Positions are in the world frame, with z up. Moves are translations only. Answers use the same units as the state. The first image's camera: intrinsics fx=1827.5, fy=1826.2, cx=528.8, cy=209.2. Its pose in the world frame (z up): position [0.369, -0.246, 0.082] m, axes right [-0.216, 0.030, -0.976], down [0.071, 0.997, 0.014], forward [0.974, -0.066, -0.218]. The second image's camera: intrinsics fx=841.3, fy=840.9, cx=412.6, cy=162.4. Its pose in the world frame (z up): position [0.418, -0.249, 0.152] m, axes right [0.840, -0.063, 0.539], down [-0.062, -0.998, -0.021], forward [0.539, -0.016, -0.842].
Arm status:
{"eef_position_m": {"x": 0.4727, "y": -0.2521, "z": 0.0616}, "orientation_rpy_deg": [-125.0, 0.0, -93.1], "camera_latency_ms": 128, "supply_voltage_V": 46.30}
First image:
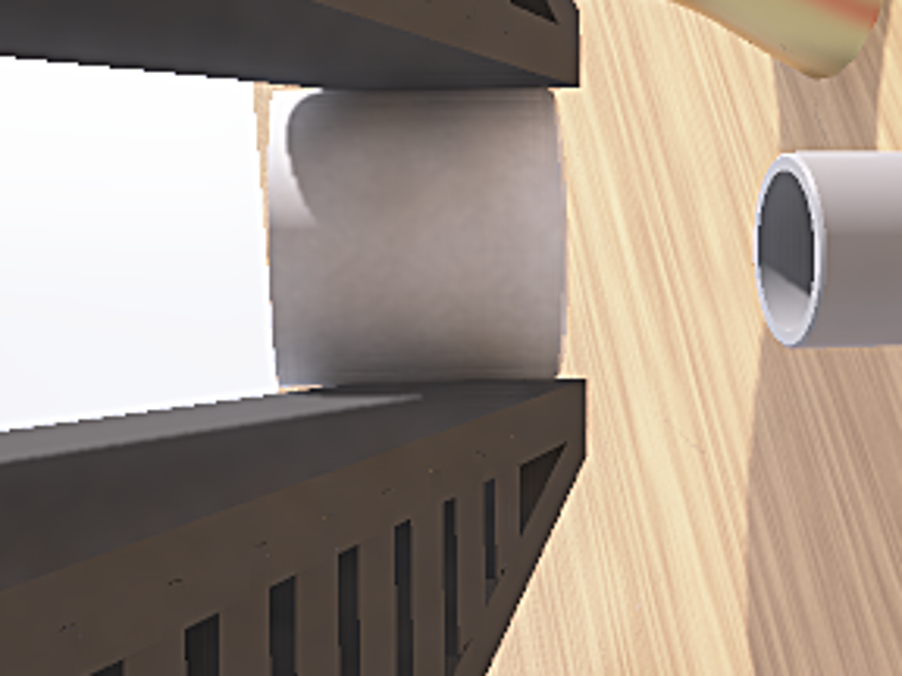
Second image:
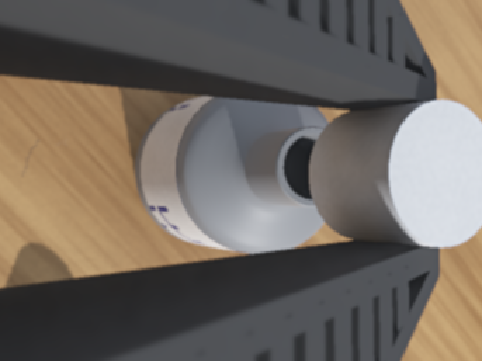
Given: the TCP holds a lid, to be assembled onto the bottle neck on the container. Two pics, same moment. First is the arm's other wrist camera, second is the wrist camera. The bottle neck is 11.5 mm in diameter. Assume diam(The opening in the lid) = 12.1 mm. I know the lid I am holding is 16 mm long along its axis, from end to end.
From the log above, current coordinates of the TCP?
{"x": 0.4727, "y": -0.2521, "z": 0.0616}

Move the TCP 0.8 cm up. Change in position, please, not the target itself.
{"x": 0.0000, "y": 0.0000, "z": 0.0080}
